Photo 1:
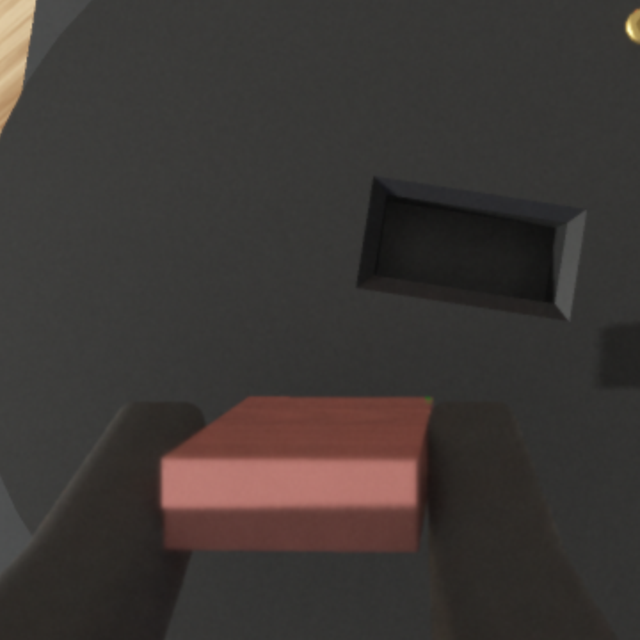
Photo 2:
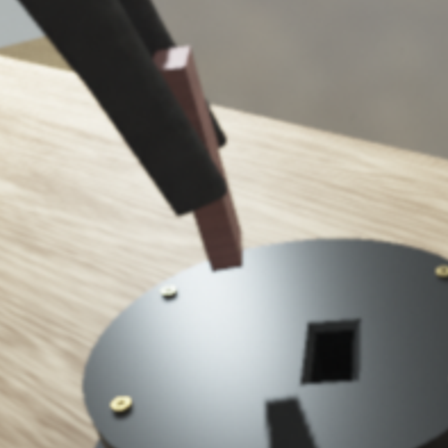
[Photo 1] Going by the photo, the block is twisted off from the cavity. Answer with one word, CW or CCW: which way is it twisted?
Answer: CCW
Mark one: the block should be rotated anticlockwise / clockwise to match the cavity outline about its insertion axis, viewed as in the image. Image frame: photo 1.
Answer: clockwise
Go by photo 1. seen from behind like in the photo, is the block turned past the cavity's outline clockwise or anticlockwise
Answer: anticlockwise
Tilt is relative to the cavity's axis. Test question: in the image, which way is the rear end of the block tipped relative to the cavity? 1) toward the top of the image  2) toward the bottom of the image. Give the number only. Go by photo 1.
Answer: 2
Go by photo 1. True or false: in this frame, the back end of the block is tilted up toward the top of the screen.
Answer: False
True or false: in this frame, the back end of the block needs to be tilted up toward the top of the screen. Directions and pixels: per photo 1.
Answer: True
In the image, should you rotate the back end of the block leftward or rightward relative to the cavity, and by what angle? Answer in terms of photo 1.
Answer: Rightward, 2.7°
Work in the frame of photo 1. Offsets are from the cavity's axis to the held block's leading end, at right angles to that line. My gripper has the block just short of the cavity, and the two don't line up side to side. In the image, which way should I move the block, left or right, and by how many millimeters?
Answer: Right, 16 mm
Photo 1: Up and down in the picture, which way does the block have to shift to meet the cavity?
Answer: Up
